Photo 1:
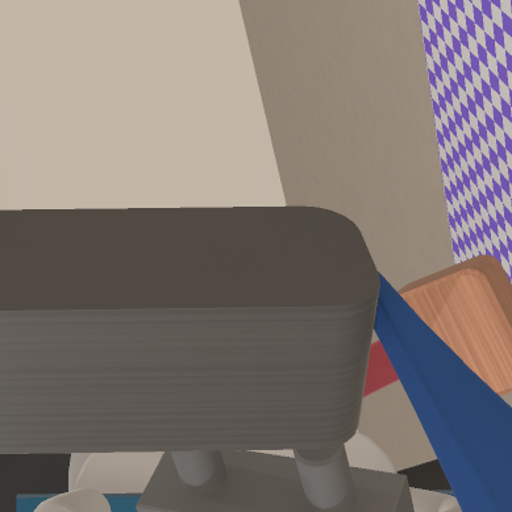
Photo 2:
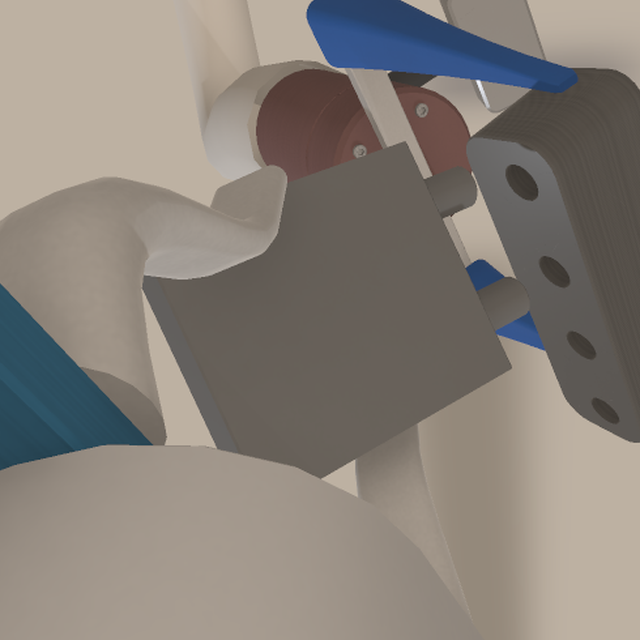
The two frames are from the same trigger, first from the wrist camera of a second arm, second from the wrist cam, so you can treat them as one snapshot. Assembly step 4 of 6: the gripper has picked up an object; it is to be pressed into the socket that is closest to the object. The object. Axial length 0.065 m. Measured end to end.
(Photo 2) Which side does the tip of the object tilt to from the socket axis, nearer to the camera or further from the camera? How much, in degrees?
10.0 degrees further
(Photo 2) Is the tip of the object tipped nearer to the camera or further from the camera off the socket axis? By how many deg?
10.0 degrees further
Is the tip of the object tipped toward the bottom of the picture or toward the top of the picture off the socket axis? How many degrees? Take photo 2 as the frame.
12.9 degrees down
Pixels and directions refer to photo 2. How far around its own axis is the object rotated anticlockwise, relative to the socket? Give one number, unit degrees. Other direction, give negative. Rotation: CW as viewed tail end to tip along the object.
28.6
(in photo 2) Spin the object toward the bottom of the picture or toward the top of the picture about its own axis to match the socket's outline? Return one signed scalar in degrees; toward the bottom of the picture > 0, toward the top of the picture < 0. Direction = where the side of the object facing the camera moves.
28.6
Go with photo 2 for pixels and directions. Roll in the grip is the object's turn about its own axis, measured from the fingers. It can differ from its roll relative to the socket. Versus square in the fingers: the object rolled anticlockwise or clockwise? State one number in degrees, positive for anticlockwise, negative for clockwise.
28.6
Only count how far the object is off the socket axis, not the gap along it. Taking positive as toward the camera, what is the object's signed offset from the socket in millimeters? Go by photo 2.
+7 mm
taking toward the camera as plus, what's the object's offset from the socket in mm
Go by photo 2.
+7 mm
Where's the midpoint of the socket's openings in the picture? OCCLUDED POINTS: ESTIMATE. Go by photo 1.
[209, 384]
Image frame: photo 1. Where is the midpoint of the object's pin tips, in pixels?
[250, 435]
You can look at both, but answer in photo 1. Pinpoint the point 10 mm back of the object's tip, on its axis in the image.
[262, 475]
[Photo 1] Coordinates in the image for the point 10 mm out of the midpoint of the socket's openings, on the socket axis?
[206, 429]
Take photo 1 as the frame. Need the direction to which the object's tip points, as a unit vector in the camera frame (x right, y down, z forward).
[-0.28, -0.84, -0.47]
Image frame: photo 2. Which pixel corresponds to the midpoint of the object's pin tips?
[491, 240]
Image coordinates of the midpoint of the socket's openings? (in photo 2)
[538, 229]
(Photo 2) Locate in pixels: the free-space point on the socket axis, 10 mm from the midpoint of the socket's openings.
[507, 256]
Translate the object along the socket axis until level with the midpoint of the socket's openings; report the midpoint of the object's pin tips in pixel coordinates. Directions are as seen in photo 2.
[536, 200]
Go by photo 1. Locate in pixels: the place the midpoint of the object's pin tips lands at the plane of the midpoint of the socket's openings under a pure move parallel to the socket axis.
[256, 372]
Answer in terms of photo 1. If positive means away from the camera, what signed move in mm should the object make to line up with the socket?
-4 mm
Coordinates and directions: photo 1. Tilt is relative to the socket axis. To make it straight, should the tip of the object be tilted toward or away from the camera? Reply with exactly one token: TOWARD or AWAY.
AWAY
